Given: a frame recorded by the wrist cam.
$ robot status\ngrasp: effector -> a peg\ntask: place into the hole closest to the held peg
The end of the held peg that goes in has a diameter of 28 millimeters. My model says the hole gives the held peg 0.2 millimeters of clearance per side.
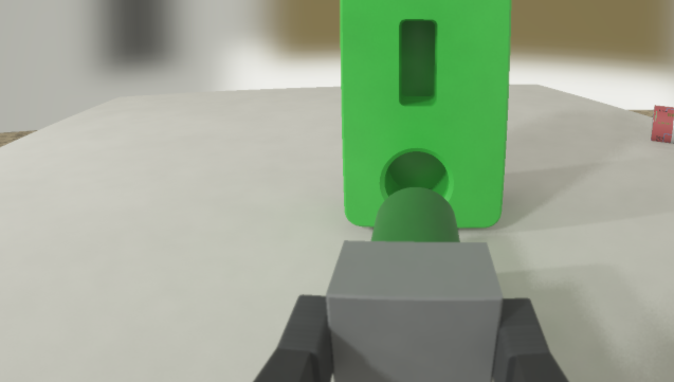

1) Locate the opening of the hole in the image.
(416, 184)

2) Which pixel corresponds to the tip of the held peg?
(415, 223)

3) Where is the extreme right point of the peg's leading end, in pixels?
(450, 223)

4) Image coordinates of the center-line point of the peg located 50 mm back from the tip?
(414, 299)

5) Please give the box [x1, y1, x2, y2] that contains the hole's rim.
[384, 152, 449, 213]

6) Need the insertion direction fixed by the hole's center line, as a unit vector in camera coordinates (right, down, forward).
[0.03, -0.24, 0.97]

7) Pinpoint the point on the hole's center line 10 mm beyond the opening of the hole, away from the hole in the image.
(416, 191)

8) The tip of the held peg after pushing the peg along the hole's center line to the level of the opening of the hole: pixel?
(416, 183)
